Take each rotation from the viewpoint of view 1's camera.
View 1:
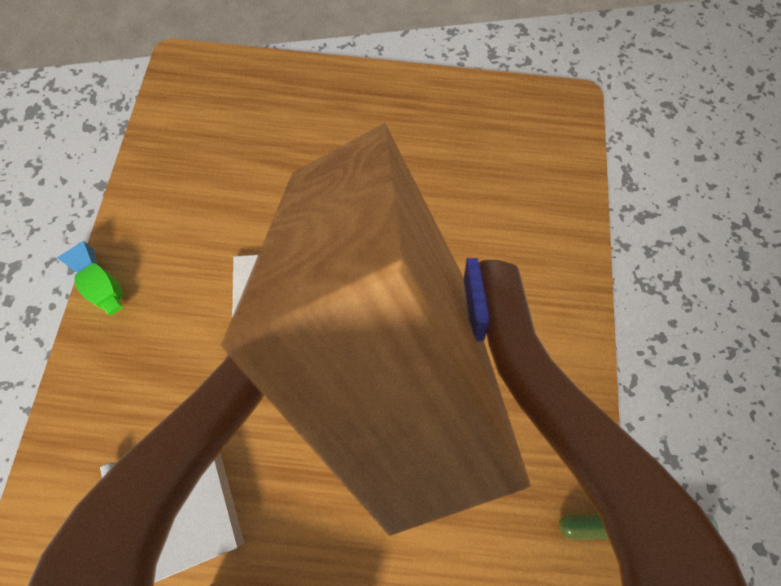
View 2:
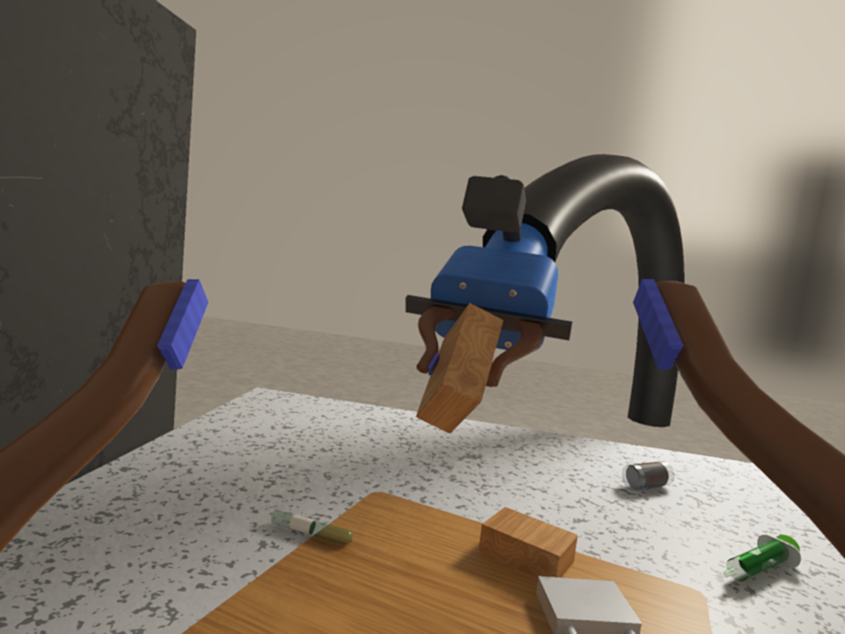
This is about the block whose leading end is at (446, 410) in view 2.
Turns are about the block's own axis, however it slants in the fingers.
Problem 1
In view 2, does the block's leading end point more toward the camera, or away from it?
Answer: Toward
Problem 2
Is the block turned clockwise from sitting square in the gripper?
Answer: No
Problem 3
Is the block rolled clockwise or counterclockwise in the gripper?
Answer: Counterclockwise
